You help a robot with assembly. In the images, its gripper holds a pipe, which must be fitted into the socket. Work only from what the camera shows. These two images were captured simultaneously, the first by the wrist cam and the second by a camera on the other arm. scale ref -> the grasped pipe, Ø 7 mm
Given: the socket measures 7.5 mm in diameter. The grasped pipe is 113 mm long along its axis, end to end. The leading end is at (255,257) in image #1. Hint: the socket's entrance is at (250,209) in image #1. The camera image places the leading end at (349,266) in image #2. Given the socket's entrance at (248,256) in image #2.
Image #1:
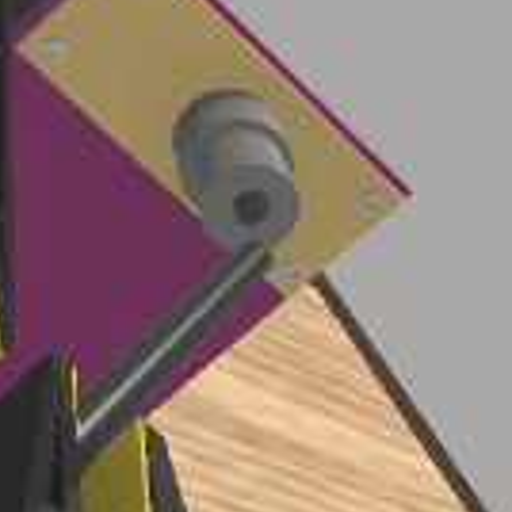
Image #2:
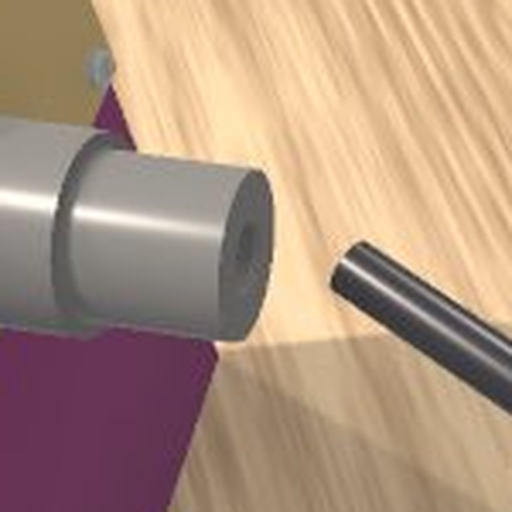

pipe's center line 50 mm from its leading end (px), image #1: (186,326)
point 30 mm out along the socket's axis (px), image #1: (276,287)
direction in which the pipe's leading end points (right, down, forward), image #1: [0.34, -0.06, 0.94]
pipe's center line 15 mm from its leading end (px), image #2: (452,336)
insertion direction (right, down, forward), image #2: [-0.99, -0.14, 0.09]
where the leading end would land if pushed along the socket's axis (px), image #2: (261,253)
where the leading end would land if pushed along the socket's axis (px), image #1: (246,231)
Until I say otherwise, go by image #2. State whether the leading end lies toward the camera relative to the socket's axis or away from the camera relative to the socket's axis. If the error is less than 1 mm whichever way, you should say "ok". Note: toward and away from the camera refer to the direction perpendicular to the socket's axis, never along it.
away
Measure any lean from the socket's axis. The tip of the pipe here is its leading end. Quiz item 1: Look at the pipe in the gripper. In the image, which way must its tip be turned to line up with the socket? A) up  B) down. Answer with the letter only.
B
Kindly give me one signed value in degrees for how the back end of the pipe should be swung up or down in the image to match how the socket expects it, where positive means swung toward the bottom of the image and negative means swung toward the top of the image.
-24.8°
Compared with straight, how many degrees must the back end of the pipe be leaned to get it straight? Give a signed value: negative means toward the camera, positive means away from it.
+11.2°
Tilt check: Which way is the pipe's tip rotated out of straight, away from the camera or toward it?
The tip is rotated 11.2° away from the camera.
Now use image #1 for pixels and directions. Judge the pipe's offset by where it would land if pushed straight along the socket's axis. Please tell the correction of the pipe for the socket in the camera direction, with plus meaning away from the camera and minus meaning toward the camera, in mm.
-4.4 mm
